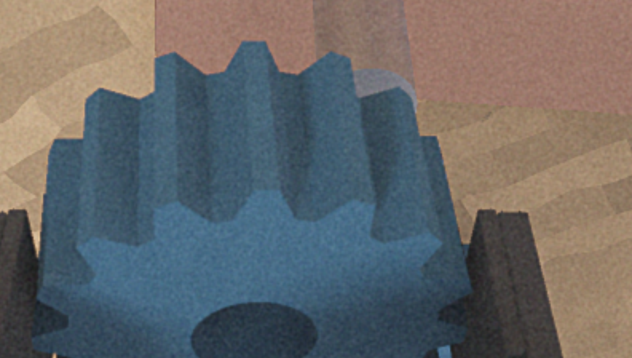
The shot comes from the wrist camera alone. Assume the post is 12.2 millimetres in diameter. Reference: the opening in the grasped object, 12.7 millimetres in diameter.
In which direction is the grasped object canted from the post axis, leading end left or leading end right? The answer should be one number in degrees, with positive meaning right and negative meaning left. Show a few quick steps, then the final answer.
Leading end at (244, 198)
10 mm back along its center line: (249, 270)
If it were straight, that would be at (243, 267)
The difference has a component of 5.7 px right
At about 9.56 px/mm, that's 5.7 / 9.56 = 0.6 mm
Its tail end leans asin(0.6 / 10) = 3° that way, so its leading end points left
Final answer: -3

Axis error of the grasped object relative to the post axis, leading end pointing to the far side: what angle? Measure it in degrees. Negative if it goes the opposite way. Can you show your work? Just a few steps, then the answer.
Leading end at (244, 198)
10 mm back along its center line: (249, 270)
If it were straight, that would be at (243, 267)
The difference has a component of 3.1 px to the far side
At about 6.28 px/mm, that's 3.1 / 6.28 = 0.5 mm
Its tail end leans asin(0.5 / 10) = 3° that way, so its leading end points to the near side
Final answer: -3

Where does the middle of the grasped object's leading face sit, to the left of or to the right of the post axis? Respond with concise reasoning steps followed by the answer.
Leading end at (244, 198), post at (367, 108)
Gap along the axis ≈ 18.2 mm
Pushed straight on, it lands at (246, 90)
Its miss has a component of 120.3 px left
Scale that way ≈ 8.2 px/mm
Offset = 120.3 / 8.2 = 14.7 mm
Final answer: Left

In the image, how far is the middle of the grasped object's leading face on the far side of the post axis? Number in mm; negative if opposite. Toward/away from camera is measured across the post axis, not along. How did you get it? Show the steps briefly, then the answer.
Leading end at (244, 198), post at (367, 108)
Gap along the axis ≈ 18.2 mm
Pushed straight on, it lands at (246, 90)
Its miss has a component of 23.9 px to the near side
Scale that way ≈ 6.39 px/mm
Offset = 23.9 / 6.39 = 3.7 mm
Final answer: -3.7
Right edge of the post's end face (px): (417, 105)
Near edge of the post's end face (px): (368, 68)
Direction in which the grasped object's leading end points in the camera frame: [-0.06, -0.81, 0.58]
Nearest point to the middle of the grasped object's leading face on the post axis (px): (377, 216)
